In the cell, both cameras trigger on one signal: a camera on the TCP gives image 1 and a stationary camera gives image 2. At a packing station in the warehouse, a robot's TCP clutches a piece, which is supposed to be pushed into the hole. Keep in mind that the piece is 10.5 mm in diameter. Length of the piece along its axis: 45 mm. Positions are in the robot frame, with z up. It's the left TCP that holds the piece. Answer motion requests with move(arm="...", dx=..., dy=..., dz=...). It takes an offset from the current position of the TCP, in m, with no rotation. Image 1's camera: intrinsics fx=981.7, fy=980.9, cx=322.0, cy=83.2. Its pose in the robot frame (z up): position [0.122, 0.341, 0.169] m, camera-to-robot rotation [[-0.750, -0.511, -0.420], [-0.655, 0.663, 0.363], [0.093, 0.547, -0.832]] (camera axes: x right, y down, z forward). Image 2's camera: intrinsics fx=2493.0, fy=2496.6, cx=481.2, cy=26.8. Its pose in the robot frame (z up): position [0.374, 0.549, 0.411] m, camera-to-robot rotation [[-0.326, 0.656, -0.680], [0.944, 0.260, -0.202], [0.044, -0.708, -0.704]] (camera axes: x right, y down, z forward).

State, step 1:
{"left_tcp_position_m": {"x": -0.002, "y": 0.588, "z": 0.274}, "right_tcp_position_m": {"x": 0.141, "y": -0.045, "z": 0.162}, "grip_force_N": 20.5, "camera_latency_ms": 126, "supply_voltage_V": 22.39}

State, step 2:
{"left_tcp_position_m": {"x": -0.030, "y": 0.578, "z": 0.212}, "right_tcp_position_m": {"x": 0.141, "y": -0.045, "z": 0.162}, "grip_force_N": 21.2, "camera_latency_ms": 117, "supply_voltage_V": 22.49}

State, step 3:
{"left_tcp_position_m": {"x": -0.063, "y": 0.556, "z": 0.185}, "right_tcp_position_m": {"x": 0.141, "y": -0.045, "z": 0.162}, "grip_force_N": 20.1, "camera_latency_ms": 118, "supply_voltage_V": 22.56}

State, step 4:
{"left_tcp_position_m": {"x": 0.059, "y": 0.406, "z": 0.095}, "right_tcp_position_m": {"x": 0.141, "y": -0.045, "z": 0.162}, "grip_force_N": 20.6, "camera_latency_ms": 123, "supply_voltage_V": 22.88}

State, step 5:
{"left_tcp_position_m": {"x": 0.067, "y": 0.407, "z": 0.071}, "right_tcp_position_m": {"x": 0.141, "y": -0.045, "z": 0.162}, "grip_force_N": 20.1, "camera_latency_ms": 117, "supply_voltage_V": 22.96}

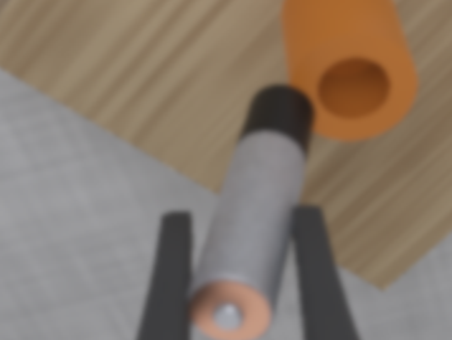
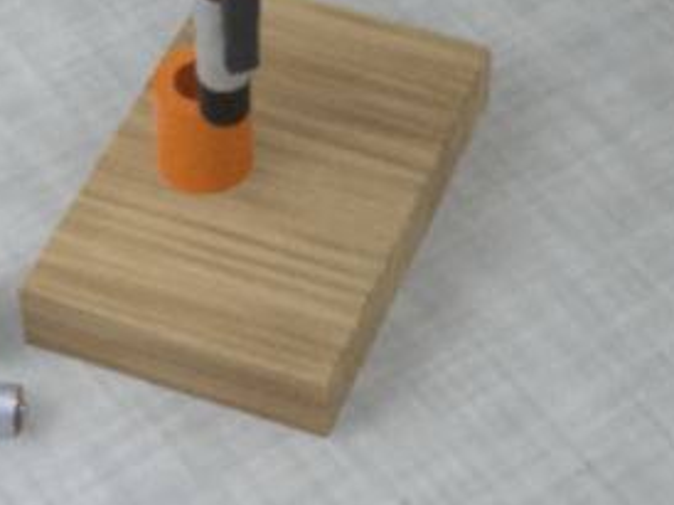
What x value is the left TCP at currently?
0.067
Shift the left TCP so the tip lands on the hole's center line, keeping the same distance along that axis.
move(arm="left", dx=-0.008, dy=-0.009, dz=0.000)
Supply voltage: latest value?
22.96 V
